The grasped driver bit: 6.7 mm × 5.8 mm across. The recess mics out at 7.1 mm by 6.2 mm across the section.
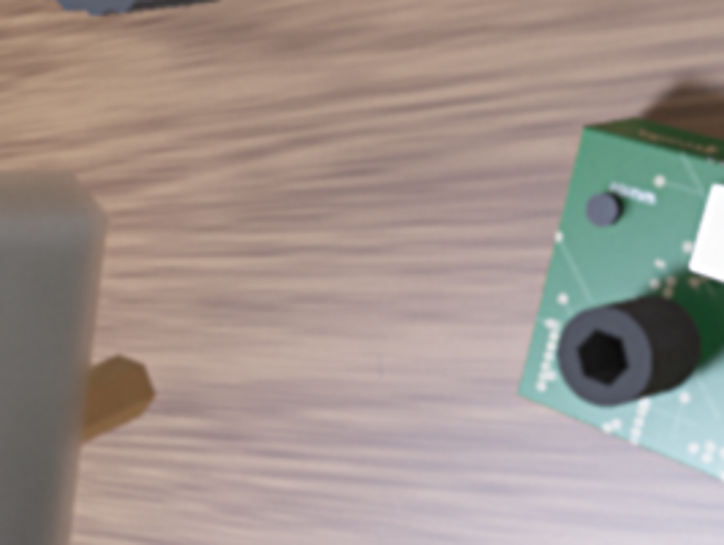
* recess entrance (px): [602, 357]
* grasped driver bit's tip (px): [133, 383]
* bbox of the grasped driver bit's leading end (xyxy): [112, 357, 154, 409]
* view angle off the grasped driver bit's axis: 47°
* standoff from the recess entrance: 72 mm
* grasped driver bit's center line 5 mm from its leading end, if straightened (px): [93, 392]
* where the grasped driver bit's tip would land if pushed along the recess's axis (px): [611, 274]
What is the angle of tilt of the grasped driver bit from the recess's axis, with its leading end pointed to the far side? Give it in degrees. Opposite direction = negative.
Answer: 3
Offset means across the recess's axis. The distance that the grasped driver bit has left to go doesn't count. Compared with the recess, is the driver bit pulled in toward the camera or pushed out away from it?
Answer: Pulled in
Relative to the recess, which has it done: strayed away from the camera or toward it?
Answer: toward
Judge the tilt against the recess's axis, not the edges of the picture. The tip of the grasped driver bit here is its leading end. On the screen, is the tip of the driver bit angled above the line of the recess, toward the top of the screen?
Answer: Yes
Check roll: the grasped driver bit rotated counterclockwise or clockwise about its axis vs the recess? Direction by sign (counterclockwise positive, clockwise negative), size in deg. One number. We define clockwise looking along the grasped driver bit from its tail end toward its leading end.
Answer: 1
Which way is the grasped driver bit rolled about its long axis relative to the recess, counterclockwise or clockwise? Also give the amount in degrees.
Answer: counterclockwise, 1°
